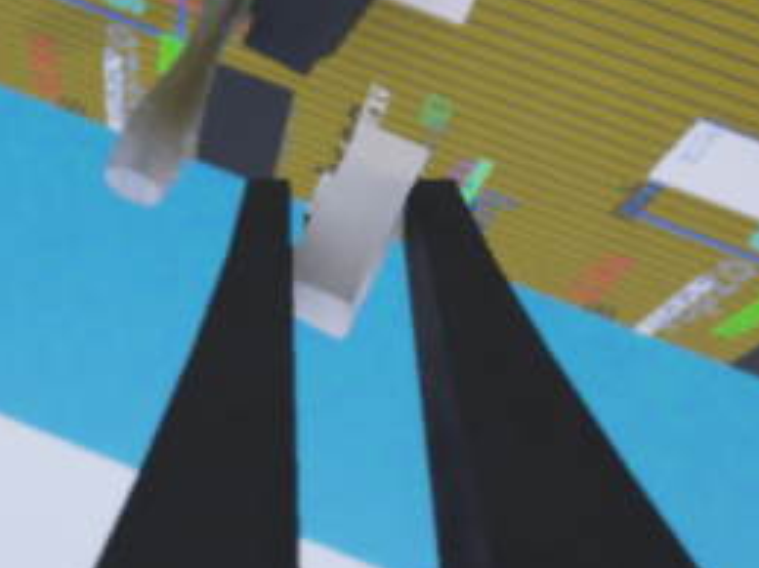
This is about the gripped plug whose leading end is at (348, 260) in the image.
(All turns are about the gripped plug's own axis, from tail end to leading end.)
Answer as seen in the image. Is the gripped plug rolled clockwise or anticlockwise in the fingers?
clockwise
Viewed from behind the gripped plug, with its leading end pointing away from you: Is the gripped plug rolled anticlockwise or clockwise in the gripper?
clockwise
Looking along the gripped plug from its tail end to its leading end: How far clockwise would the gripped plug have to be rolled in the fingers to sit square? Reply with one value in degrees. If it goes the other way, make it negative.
-27
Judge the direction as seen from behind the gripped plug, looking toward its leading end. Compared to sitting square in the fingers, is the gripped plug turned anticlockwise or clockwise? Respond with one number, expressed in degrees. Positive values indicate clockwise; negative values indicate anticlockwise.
27
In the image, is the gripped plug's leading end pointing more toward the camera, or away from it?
away
